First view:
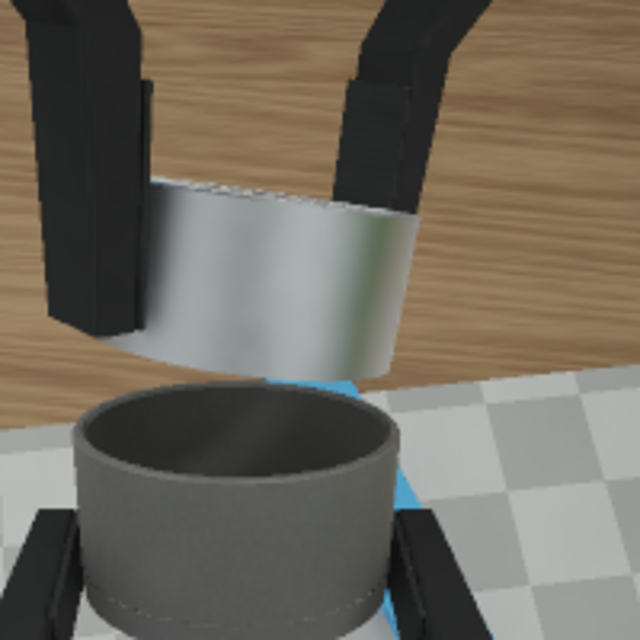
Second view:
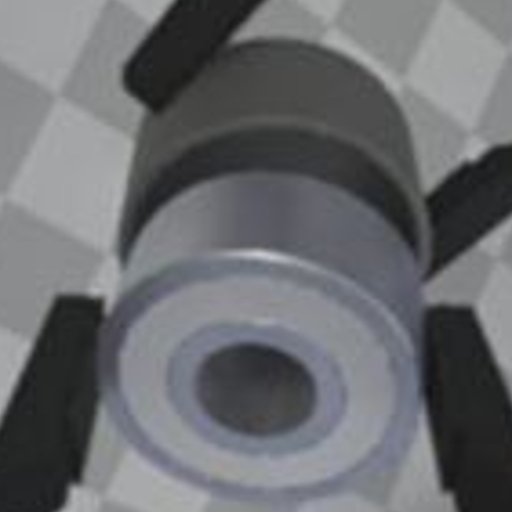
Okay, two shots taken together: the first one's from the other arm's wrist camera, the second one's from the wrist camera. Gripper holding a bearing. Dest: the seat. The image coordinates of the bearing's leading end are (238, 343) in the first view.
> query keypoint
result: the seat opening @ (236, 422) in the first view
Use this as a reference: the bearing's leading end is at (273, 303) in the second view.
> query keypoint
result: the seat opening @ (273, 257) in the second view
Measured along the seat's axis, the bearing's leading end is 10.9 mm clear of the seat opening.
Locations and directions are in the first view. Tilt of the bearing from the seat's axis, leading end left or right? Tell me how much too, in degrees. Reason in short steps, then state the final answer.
Leading end at (238, 343)
10 mm back along its center line: (249, 265)
If it were straight, that would be at (239, 264)
The difference has a component of 9.9 px right
At about 7.82 px/mm, that's 9.9 / 7.82 = 1.3 mm
Its rear end leans asin(1.3 / 10) = 7° that way, so its leading end points left
=> left, 7°

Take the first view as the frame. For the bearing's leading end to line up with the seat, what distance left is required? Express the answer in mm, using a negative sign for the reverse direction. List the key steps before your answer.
Leading end at (238, 343), seat at (236, 422)
Gap along the axis ≈ 10.9 mm
Pushed straight in, it lands at (238, 423)
Its miss has a component of 2.0 px right
Scale that way ≈ 7.23 px/mm
Offset = 2.0 / 7.23 = 0.3 mm
=> 0.3

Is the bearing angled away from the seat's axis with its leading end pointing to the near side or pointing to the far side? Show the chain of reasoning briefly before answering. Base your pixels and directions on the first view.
If it were straight, the bearing would be seen about 77° from end-on
It's seen about 80° from end-on
Its rear end leans 80 - 77 = 3° to the far side, so its leading end points to the near side
=> near side
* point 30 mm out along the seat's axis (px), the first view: (237, 187)
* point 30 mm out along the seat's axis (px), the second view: (273, 404)
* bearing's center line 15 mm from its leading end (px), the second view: (259, 373)
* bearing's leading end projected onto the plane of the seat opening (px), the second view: (273, 255)
